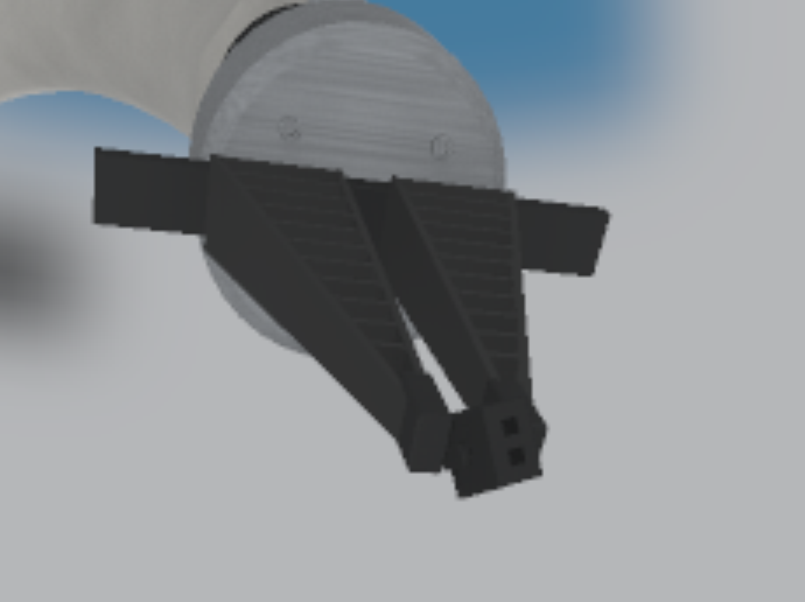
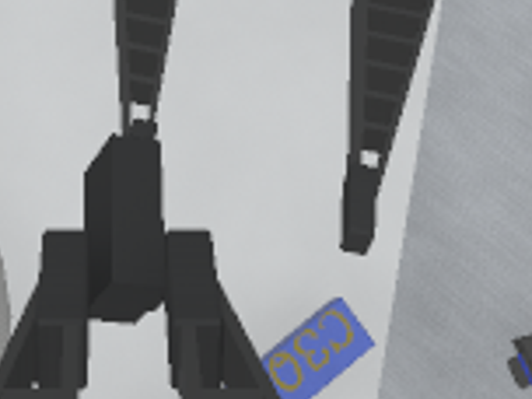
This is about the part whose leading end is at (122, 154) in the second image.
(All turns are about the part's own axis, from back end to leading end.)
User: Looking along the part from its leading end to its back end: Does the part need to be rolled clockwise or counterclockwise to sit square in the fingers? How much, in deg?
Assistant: 18 degrees clockwise

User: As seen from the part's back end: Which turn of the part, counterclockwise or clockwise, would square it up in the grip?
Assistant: Counterclockwise

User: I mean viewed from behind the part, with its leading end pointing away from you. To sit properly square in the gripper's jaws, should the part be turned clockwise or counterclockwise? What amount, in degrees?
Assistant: 18 degrees counterclockwise

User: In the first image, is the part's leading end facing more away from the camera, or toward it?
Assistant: Toward
